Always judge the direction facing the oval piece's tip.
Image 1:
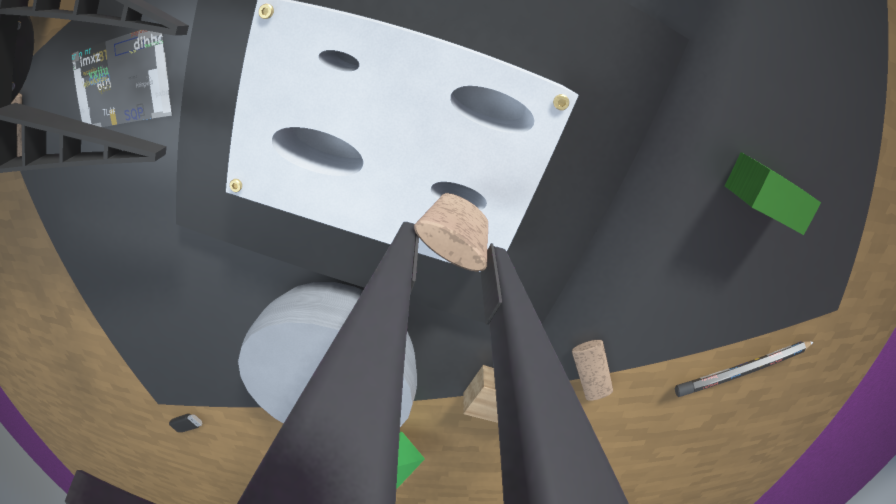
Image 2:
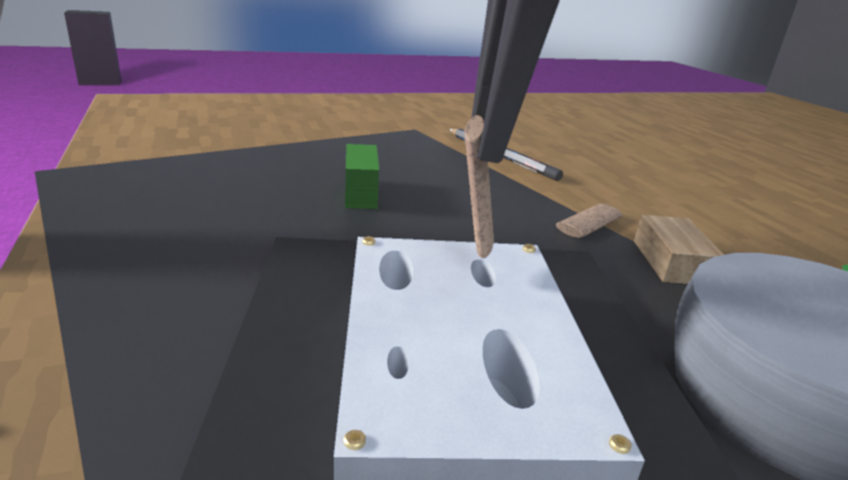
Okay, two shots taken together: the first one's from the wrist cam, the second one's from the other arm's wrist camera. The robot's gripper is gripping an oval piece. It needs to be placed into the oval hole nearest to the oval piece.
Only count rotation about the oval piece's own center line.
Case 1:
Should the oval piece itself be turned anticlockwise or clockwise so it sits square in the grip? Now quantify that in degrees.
14° clockwise
